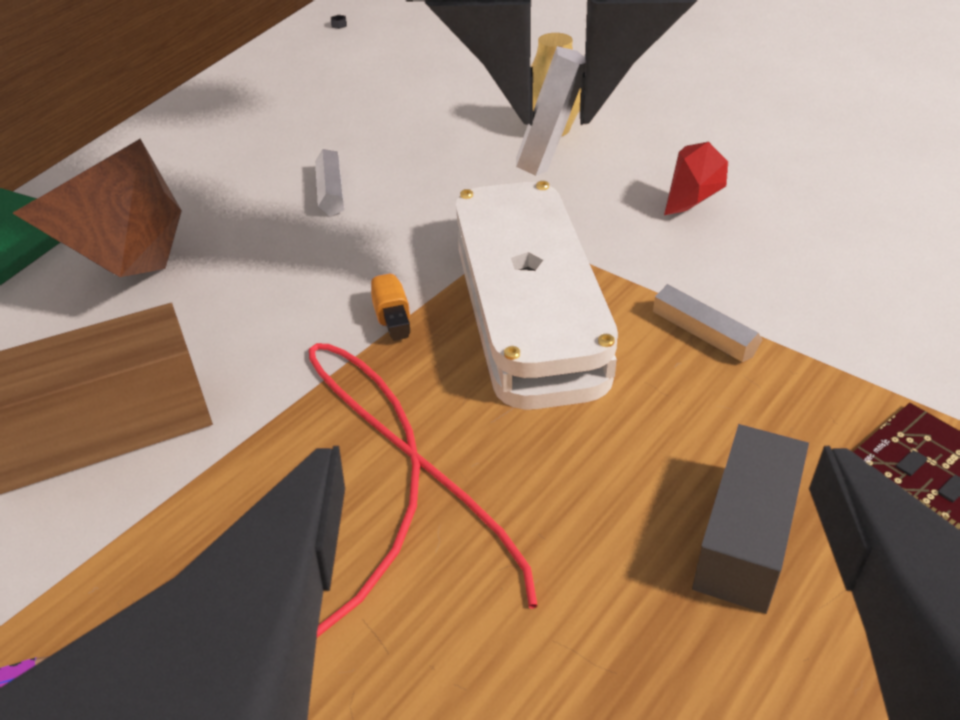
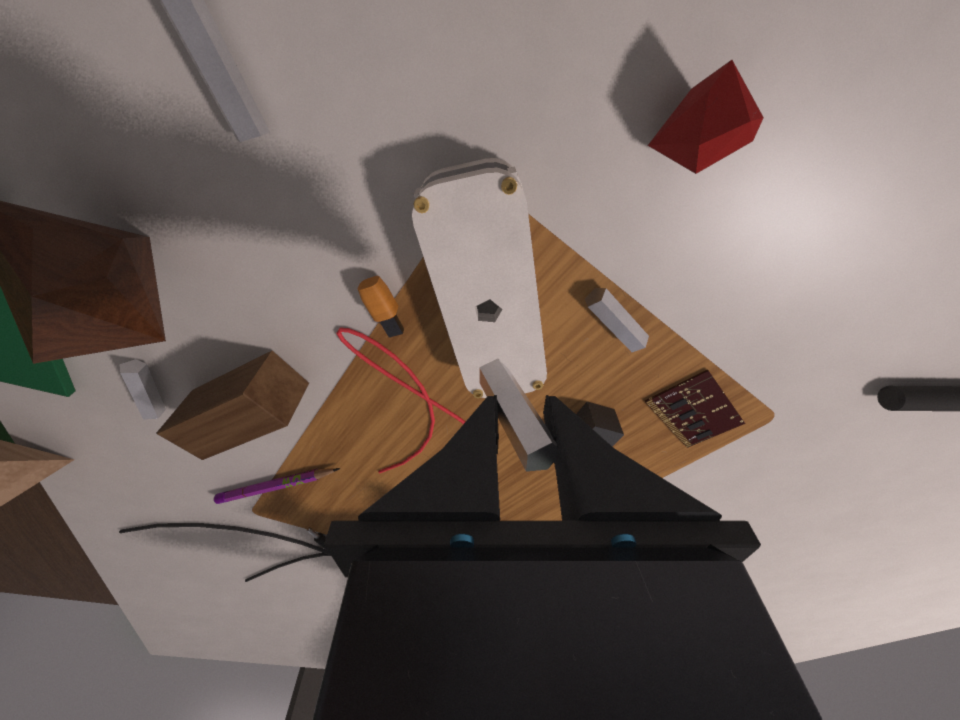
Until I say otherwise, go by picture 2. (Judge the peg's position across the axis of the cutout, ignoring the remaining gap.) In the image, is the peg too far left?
No
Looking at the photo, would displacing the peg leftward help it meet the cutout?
Yes
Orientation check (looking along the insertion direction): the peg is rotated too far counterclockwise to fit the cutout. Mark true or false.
False
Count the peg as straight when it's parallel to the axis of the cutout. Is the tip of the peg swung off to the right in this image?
No.
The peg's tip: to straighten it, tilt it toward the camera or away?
Toward, by 3°.
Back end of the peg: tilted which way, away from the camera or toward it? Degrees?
Toward the camera, 3°
